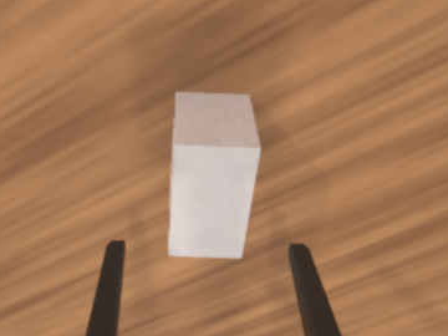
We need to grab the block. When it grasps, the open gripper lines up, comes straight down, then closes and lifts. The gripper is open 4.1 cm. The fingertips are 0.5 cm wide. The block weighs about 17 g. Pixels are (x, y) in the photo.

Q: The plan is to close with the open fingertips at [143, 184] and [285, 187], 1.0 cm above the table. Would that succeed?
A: Yes
